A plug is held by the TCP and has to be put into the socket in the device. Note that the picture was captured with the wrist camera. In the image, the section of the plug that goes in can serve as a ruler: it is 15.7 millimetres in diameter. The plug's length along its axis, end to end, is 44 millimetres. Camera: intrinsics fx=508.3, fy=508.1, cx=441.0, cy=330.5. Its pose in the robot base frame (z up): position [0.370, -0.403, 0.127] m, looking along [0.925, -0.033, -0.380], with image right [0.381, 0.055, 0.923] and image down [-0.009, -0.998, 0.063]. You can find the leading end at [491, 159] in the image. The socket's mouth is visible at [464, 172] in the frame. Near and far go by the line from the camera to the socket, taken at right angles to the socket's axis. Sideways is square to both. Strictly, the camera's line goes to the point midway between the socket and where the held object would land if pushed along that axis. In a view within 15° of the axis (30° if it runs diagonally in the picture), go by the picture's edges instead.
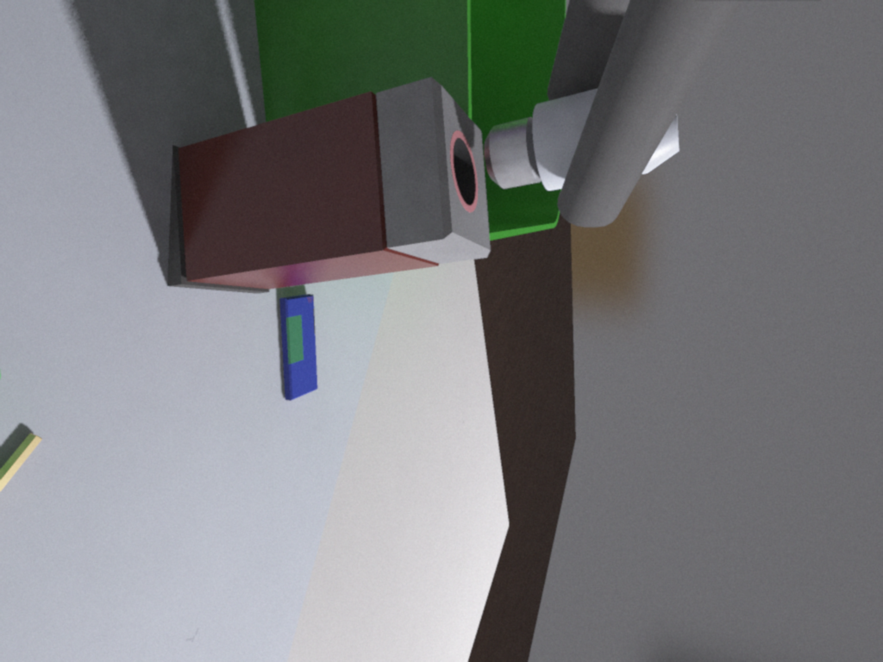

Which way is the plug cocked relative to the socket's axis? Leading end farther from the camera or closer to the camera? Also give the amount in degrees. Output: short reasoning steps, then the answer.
If it were straight, the plug would be seen about 76° from end-on
It's seen about 71° from end-on
Its rear end leans 76 - 71 = 5° closer to the camera, so its leading end points farther from the camera
Answer: farther, 5 degrees

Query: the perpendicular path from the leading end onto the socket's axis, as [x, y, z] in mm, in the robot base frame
[-9.3, -5.0, 0.7]

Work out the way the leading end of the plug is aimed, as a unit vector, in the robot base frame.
[0.07, -0.12, -0.99]

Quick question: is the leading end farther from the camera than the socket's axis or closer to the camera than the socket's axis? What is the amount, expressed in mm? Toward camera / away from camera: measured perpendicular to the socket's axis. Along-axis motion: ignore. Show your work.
Leading end at [491, 159], socket at [464, 172]
Gap along the axis ≈ 4.5 mm
Pushed straight in, it lands at [475, 163]
Its miss has a component of 11.9 px farther from the camera
Scale that way ≈ 1.13 px/mm
Offset = 11.9 / 1.13 = 10.5 mm
Answer: farther, 10.5 mm

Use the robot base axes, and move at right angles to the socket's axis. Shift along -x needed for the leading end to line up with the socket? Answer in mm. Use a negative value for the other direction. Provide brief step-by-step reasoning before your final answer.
Move down in the image ≈ 1.7 mm, along [0.34, -0.93, 0.13]
Move farther from the camera ≈ -10.5 mm, along [0.94, 0.33, -0.05]
x: 1.7 × 0.34 + -10.5 × 0.94 = -9.3 mm
Answer: 9.3
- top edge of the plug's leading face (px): [488, 137]
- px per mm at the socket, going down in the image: 4.2
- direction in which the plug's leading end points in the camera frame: [-0.89, 0.05, 0.44]
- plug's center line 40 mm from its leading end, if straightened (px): [657, 124]
